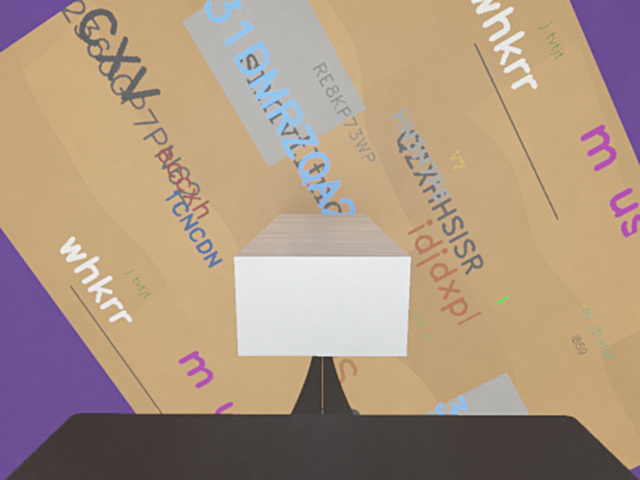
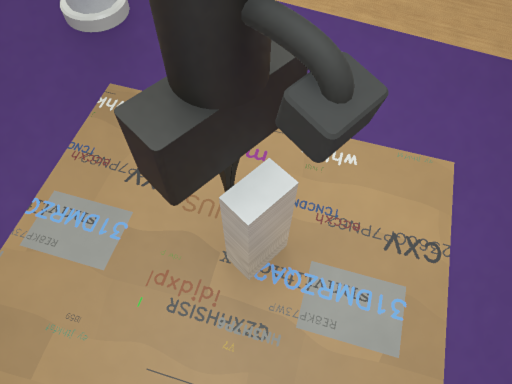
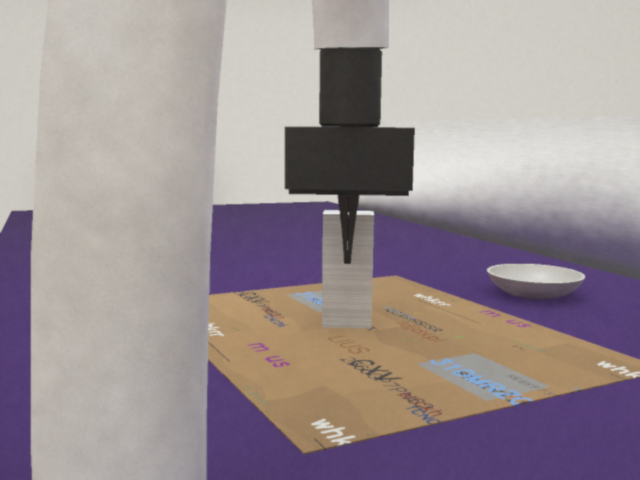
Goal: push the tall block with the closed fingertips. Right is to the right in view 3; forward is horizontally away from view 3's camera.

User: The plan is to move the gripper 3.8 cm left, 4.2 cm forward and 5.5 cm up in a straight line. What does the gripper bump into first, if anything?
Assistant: The tall block
